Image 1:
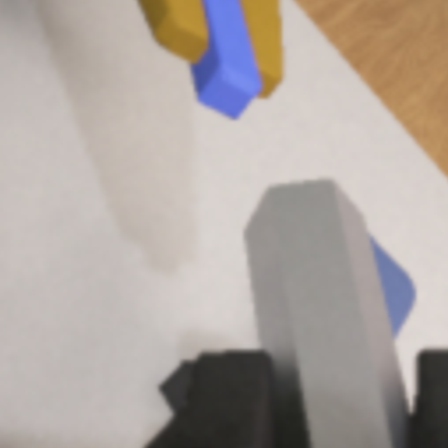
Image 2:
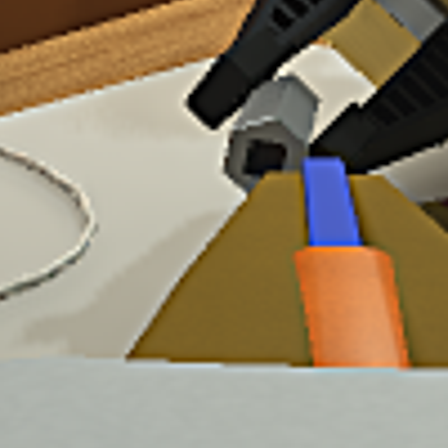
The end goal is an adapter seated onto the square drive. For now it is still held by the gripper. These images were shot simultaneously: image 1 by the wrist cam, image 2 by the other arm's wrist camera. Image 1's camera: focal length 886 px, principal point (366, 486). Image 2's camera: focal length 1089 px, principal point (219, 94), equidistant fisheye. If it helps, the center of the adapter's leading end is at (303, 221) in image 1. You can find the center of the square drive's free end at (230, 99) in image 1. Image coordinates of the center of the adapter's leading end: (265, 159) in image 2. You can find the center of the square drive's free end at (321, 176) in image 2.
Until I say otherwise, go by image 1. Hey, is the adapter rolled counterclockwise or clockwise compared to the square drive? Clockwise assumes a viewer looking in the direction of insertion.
Counterclockwise
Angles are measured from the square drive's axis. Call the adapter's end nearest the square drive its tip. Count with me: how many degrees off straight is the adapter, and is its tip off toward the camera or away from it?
3 degrees, away from the camera.
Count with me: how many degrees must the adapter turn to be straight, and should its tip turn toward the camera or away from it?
3 degrees, toward the camera.
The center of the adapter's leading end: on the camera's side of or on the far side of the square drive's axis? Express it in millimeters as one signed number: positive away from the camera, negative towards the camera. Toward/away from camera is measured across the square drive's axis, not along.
7.7
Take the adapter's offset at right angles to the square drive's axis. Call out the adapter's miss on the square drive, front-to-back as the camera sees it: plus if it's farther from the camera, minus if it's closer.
+7.7 mm
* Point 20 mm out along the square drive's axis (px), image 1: (259, 213)
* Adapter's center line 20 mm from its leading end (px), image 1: (326, 342)
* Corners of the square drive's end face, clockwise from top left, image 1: (224, 75), (258, 93), (236, 122), (202, 106)
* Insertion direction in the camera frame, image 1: [-0.23, -0.87, 0.44]
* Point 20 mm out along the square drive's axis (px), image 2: (317, 146)
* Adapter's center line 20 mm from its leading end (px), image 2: (274, 134)
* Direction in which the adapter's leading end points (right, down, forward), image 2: [-0.13, 0.19, -0.97]
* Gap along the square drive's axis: 15.7 mm
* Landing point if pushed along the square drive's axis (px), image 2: (263, 185)
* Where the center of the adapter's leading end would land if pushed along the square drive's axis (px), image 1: (280, 136)
